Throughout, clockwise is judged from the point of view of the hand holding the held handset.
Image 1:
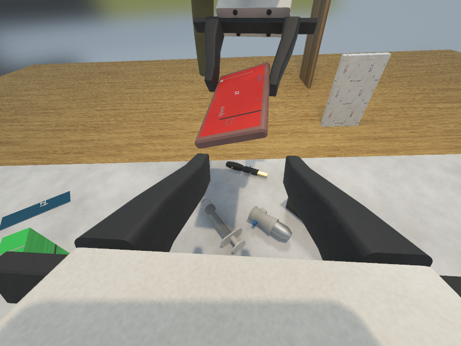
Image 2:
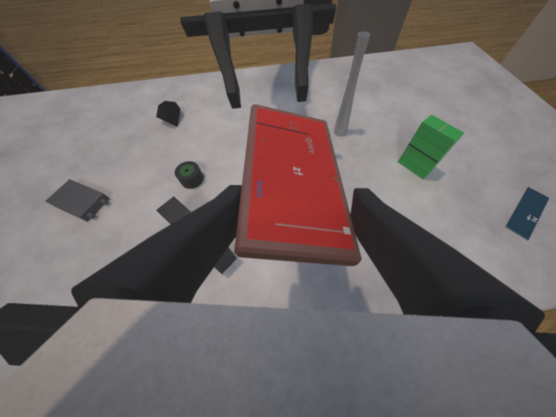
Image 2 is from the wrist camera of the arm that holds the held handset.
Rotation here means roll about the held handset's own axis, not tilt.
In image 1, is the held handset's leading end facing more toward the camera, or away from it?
Toward
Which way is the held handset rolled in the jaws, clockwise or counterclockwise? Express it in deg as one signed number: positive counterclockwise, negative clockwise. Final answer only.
-17
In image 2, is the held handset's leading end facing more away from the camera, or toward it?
Away
